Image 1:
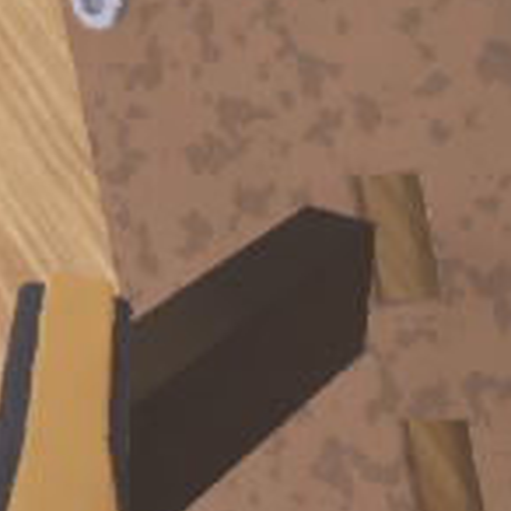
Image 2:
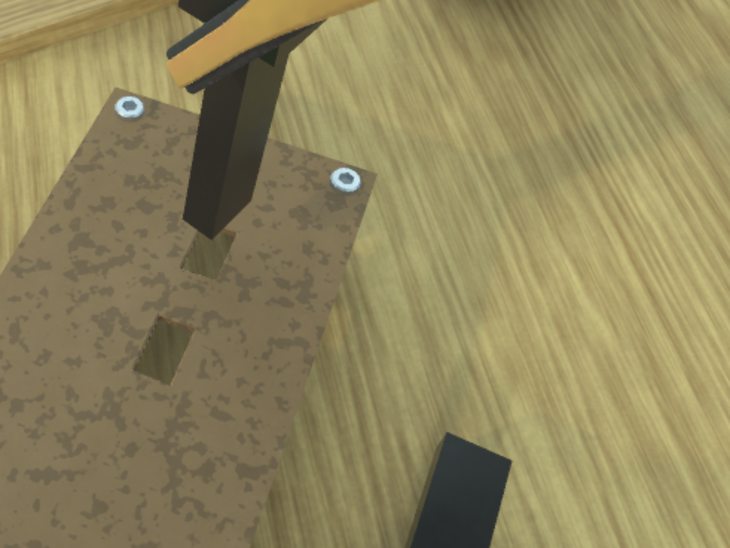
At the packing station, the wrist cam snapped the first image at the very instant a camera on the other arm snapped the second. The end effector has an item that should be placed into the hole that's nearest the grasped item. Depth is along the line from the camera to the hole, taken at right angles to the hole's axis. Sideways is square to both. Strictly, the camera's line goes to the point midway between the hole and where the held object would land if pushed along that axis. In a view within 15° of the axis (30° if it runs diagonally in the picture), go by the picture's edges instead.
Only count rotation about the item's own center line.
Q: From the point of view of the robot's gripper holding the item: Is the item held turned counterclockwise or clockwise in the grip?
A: counterclockwise
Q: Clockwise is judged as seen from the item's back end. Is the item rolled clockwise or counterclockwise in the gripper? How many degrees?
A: 9° counterclockwise
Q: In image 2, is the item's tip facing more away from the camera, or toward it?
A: away
